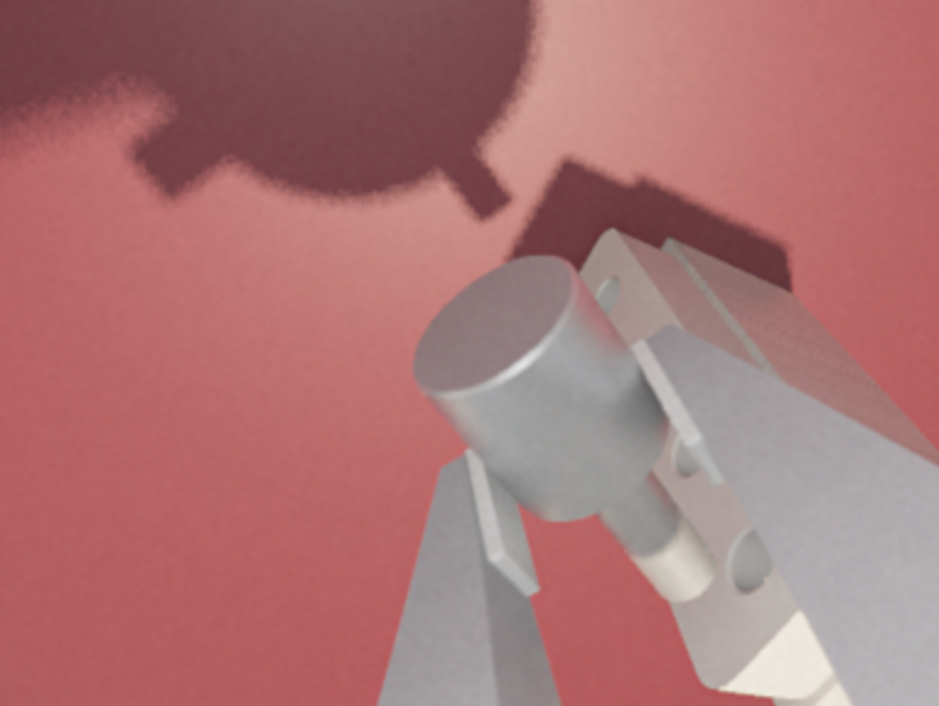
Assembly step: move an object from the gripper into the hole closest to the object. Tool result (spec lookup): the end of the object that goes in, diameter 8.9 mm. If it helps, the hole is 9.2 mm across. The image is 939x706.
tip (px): (686, 573)
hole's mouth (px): (749, 559)
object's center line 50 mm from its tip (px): (500, 334)
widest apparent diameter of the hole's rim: 66 px
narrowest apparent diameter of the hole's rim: 41 px
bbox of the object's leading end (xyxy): [656, 546, 716, 601]
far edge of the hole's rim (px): (730, 555)
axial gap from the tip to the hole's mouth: 8.5 mm
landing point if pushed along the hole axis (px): (731, 584)
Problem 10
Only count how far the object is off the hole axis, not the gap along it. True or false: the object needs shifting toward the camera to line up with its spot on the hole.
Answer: True
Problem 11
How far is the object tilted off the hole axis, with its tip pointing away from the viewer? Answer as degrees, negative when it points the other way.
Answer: +18
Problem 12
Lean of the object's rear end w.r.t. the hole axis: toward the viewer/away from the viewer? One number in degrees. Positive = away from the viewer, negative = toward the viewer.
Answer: -18
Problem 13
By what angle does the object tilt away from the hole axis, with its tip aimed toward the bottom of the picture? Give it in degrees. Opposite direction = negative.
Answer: +23
